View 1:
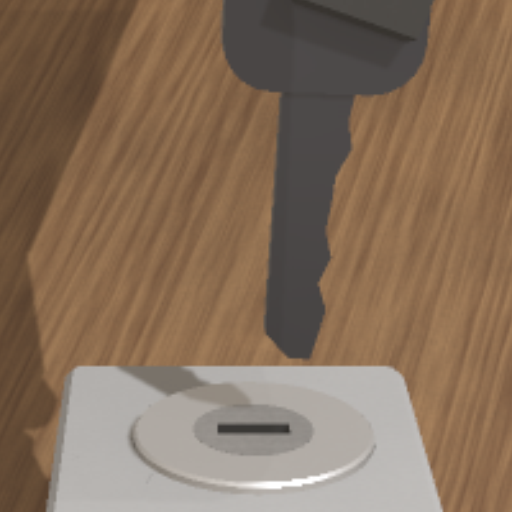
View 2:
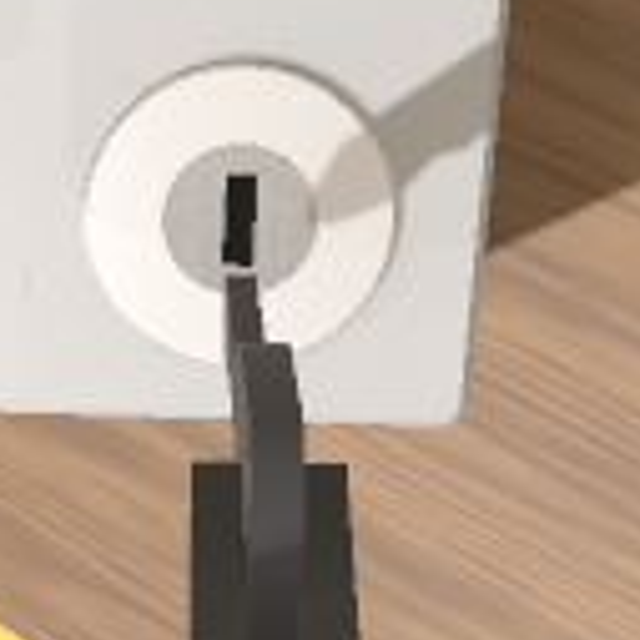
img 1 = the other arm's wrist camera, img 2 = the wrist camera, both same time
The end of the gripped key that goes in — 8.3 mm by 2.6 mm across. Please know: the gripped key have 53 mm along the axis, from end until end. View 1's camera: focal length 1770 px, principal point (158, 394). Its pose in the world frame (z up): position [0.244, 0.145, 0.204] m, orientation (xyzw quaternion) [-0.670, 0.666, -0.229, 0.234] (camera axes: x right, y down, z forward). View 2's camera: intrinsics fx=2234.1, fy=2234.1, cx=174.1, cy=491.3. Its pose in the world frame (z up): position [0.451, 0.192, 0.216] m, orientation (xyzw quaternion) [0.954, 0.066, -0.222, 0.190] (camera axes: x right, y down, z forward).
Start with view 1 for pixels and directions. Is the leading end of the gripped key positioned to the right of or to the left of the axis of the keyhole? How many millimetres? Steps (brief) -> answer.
Leading end at (298, 354), keyhole at (253, 429)
Gap along the axis ≈ 9.7 mm
Pushed straight in, it lands at (295, 430)
Its miss has a component of 42.3 px right
Scale that way ≈ 8.48 px/mm
Offset = 42.3 / 8.48 = 5.0 mm
Answer: Right, 5.0 mm
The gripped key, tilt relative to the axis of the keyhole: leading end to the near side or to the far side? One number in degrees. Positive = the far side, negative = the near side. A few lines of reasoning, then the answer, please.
If it were straight, the gripped key would be seen about 67° from end-on
It's seen about 68° from end-on
Its rear end leans 68 - 67 = 1° to the far side, so its leading end points to the near side
Answer: -1
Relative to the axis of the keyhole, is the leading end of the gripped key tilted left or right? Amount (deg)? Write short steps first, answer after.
Leading end at (298, 354)
30 mm back along its center line: (318, 100)
If it were straight, that would be at (306, 101)
The difference has a component of 11.9 px right
At about 9.21 px/mm, that's 11.9 / 9.21 = 1.3 mm
Its rear end leans asin(1.3 / 30) = 2° that way, so its leading end points left
Answer: Left, 2°
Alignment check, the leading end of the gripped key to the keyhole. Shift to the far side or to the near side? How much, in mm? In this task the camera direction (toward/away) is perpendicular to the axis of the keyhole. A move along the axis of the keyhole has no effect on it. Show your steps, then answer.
View 1: leading end at (298, 354), keyhole at (253, 429)
View 2: leading end at (237, 306), keyhole at (239, 220)
Let g be the gap along the axis, d the offset away from view 1's camera, and s the offset to the right in view 1
s ≈ 5.0 mm
In view 1 it looks 8.8 mm out along the axis: 0.9 g + 0.43 d - 0.01 s = 8.8
In view 2 it looks -1.3 mm across the axis (right is positive): 0.97 d - 0.25 s = -1.3
Solving: g = 9.9 mm, d = -0.1 mm
Answer: Far side, 0.1 mm
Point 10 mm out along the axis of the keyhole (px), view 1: (255, 351)
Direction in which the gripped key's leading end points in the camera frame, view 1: [-0.04, 0.91, 0.40]
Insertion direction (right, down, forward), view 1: [0.00, 0.91, 0.41]
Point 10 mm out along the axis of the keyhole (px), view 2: (244, 252)
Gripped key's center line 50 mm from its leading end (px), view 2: (272, 571)
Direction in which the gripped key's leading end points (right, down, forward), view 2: [-0.02, -0.43, 0.90]
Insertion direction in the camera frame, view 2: [-0.01, -0.39, 0.92]
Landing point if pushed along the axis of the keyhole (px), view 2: (233, 272)
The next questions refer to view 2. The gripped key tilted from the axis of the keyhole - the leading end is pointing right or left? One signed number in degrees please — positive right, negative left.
0
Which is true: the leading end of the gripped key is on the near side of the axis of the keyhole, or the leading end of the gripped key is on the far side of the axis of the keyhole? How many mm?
Far side, 4.8 mm
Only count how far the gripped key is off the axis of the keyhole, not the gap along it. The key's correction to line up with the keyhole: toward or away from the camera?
Toward
